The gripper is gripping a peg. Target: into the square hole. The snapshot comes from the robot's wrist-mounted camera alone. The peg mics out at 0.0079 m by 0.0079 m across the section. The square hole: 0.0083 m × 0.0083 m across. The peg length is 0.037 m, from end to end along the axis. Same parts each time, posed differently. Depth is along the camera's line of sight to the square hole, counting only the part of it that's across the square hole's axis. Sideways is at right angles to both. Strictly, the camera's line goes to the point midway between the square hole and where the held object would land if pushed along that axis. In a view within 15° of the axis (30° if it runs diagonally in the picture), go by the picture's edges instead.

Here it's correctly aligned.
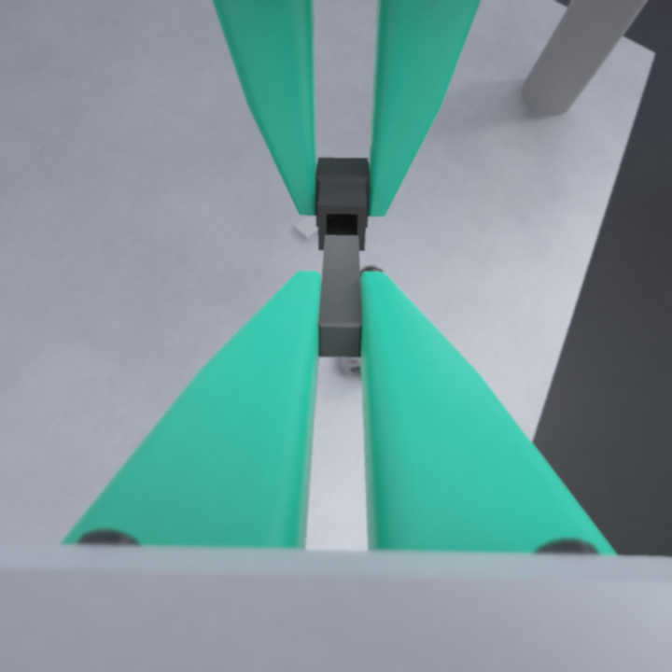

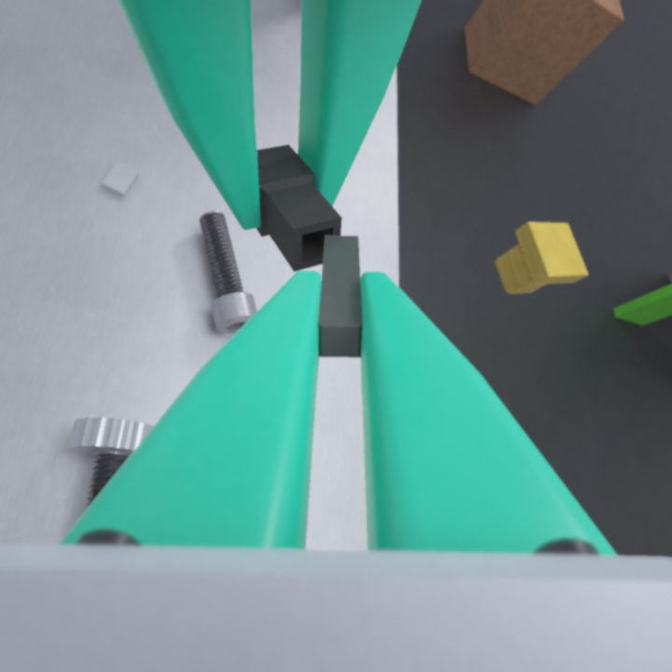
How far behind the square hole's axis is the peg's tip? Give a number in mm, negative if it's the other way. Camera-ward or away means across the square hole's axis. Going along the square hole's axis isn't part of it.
3.1
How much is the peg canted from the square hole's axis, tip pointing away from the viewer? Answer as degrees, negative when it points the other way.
25
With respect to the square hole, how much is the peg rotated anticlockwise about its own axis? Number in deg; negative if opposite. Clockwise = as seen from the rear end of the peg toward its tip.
0
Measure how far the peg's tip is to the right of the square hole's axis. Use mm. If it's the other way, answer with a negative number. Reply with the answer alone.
3.9
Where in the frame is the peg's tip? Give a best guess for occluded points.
[341, 249]
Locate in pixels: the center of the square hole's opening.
[317, 245]
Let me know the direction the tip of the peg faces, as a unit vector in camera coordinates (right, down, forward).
[0.02, -0.59, 0.81]

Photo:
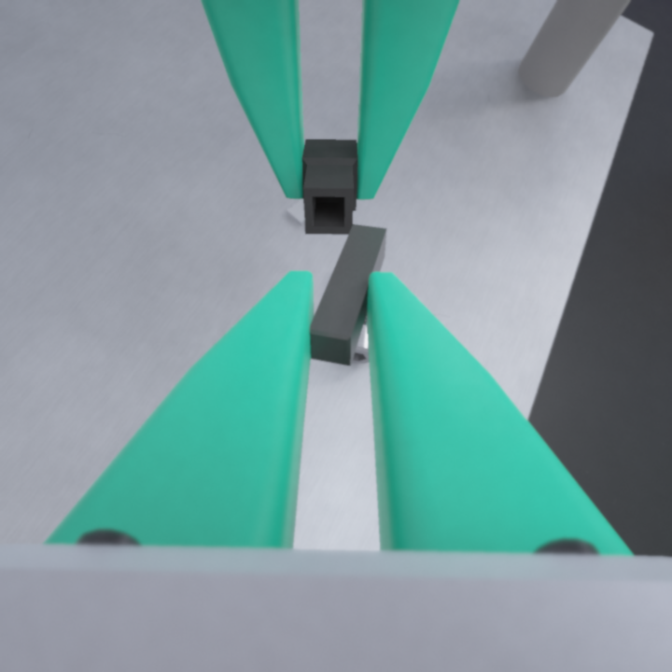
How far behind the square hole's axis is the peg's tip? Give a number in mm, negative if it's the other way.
1.3
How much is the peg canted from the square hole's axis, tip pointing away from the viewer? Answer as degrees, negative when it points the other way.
-6
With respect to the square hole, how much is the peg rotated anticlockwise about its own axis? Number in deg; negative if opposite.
0
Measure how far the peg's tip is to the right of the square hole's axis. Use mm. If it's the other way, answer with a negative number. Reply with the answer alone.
9.9
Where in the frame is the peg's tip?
[369, 239]
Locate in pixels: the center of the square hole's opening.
[328, 212]
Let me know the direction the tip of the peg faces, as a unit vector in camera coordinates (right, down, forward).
[0.25, -0.68, 0.69]

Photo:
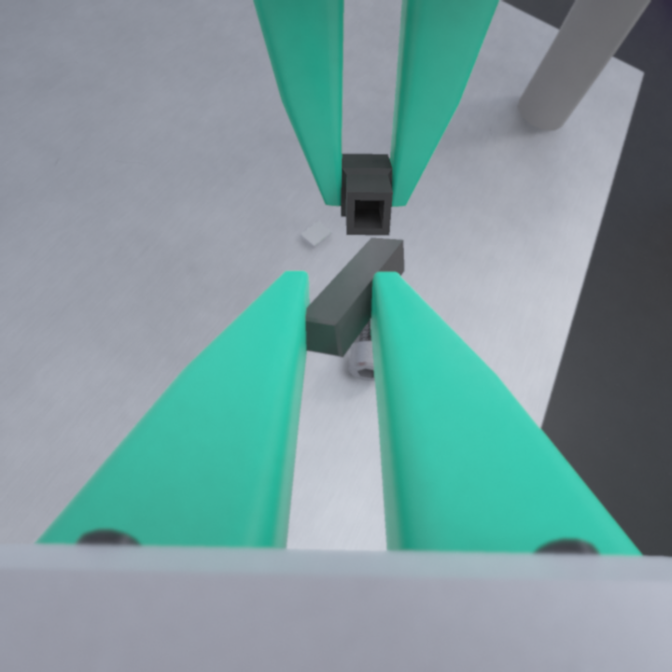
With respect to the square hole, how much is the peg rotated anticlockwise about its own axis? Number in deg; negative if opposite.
7
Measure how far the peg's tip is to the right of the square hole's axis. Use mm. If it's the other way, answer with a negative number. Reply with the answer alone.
3.4
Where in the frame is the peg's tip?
[389, 253]
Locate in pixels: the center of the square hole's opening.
[368, 214]
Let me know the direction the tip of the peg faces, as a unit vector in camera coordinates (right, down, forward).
[0.42, -0.54, 0.73]

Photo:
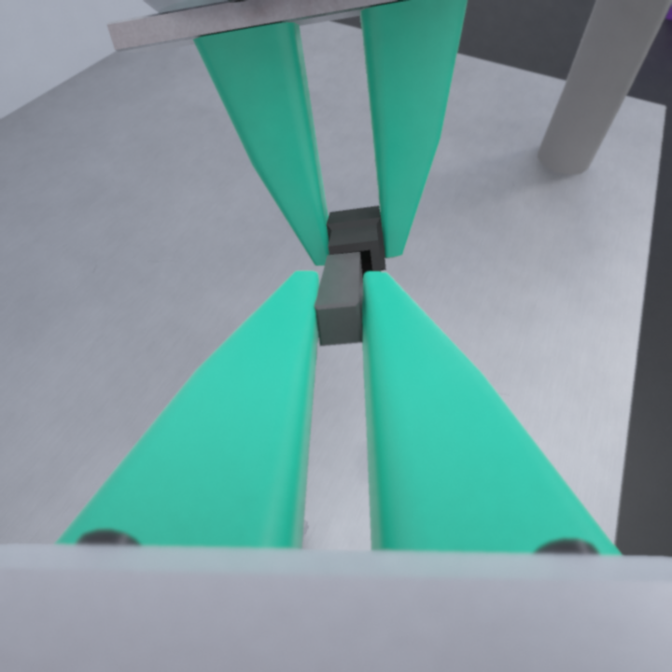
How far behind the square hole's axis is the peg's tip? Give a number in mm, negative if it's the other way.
-0.6
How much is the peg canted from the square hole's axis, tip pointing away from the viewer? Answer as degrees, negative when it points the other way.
2
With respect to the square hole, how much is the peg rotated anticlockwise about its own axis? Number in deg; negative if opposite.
-1
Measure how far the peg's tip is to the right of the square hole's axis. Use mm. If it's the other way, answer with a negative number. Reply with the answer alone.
-2.6
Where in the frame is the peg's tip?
[345, 268]
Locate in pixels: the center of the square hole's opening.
[356, 267]
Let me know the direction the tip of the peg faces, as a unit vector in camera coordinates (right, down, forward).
[0.05, -0.40, 0.92]
